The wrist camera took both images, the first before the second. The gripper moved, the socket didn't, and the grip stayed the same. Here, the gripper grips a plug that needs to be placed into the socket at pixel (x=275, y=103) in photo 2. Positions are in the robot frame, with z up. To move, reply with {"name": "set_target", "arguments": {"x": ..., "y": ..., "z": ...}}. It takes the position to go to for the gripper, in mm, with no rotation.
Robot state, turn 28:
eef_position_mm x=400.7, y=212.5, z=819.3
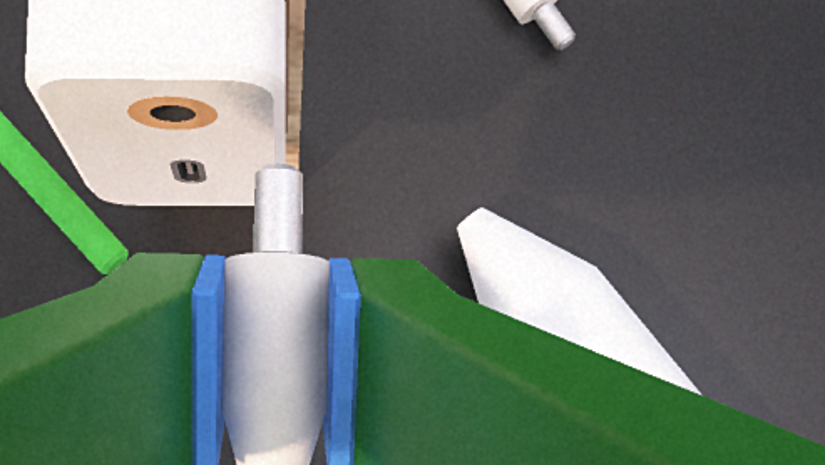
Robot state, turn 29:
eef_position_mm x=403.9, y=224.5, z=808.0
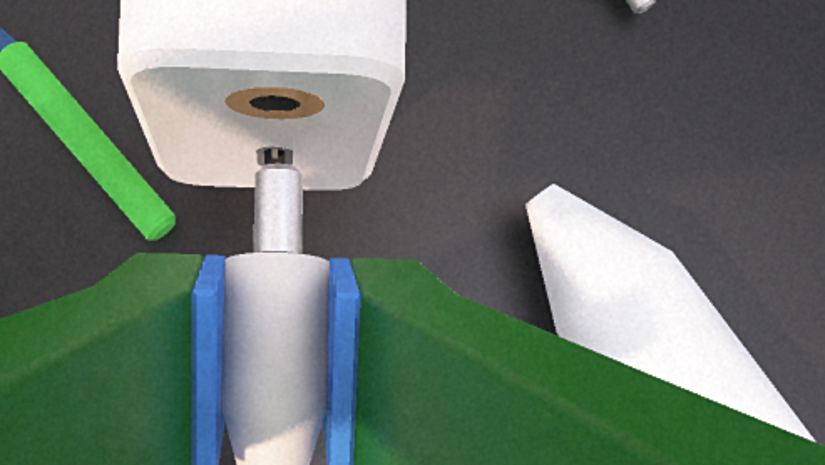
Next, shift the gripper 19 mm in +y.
{"name": "set_target", "arguments": {"x": 403.9, "y": 243.5, "z": 808.0}}
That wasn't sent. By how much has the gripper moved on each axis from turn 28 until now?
x=3.2, y=12.0, z=-11.3
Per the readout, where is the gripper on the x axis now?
403.9 mm
